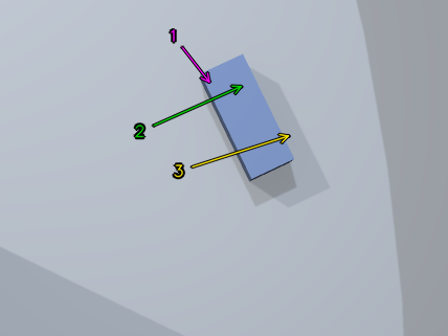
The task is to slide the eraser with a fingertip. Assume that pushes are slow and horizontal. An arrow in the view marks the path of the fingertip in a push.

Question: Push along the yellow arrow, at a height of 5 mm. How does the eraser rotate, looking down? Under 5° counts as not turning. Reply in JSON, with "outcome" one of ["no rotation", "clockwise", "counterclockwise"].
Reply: {"outcome": "counterclockwise"}

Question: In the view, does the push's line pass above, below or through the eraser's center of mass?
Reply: Below it

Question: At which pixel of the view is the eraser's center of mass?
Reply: (246, 118)

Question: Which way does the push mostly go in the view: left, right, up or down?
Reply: right

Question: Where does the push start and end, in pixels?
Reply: From (191, 167) to (288, 135)
